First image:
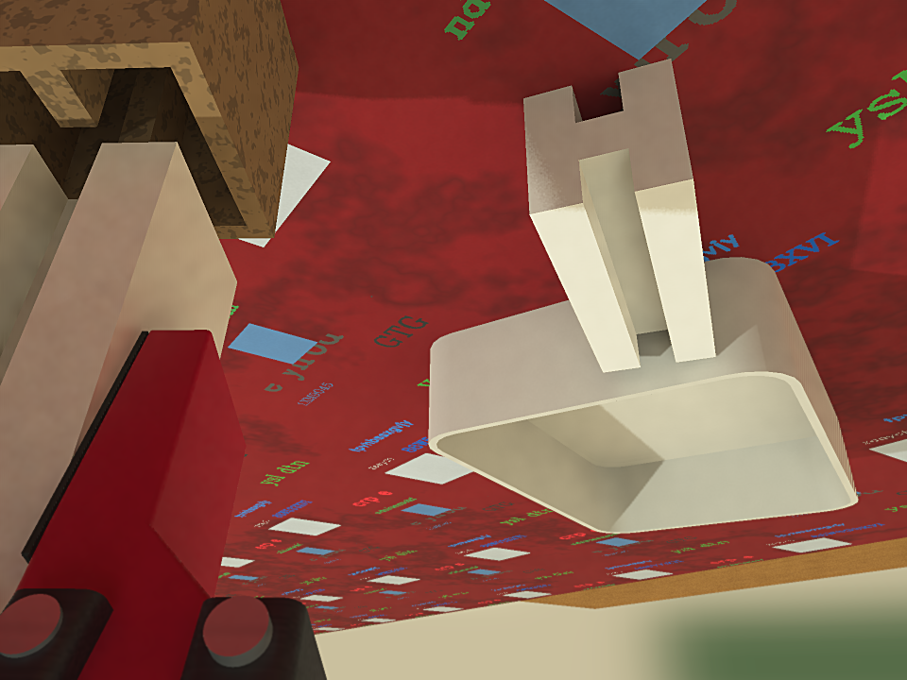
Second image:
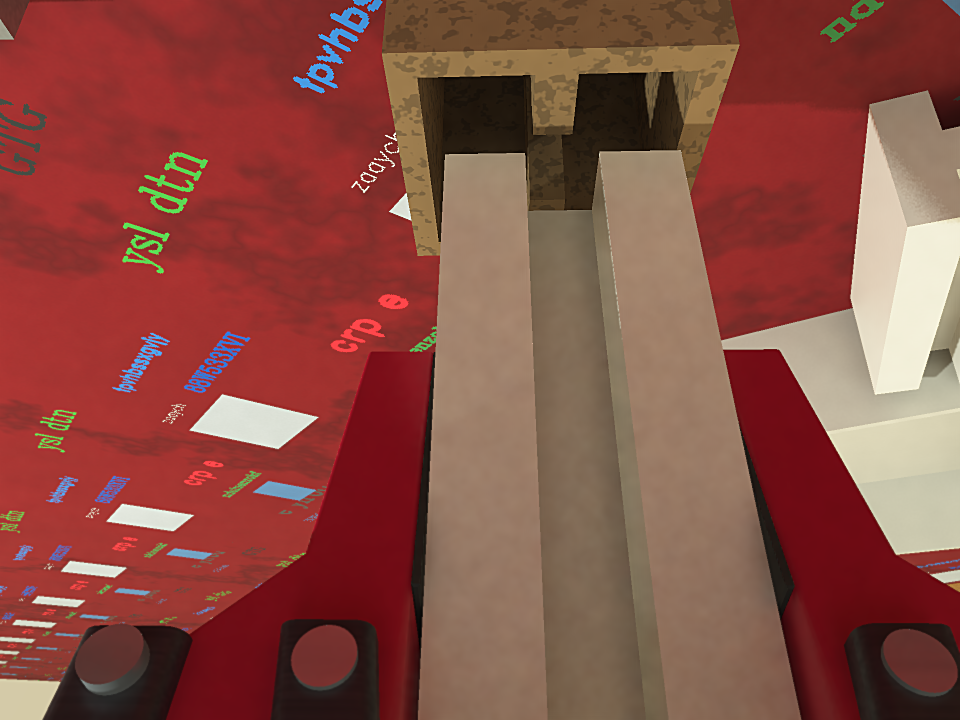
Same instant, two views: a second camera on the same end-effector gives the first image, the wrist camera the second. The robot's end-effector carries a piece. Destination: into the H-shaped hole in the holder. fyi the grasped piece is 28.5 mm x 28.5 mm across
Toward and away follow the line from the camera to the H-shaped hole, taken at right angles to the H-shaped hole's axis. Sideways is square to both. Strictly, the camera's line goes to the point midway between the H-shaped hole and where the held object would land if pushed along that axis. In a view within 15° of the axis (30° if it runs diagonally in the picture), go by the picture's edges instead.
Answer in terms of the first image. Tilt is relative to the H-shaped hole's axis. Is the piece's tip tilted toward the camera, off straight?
No.
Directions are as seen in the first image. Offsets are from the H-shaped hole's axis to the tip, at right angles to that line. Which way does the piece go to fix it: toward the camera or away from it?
Toward the camera, 4.1 mm.
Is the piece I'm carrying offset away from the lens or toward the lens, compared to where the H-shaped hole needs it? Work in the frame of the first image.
It's offset away from the lens.
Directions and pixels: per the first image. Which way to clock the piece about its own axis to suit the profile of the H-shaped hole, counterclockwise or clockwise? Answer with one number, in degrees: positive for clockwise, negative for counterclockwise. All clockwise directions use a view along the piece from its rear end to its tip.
0
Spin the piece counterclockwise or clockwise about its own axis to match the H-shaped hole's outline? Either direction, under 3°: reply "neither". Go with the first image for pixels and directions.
neither
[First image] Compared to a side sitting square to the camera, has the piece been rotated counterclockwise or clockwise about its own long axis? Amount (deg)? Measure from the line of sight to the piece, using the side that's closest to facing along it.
34° counterclockwise
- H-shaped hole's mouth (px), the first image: (101, 159)
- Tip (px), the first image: (113, 221)
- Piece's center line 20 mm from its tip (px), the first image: (70, 334)
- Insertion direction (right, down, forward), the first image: [0.01, -0.89, 0.46]
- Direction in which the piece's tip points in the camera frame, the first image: [0.01, -0.82, 0.57]
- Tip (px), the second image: (555, 234)
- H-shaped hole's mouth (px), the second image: (549, 169)
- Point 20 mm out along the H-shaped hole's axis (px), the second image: (555, 296)
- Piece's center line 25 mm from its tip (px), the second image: (566, 389)
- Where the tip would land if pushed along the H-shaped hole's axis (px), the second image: (553, 194)
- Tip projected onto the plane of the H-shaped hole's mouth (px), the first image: (123, 183)
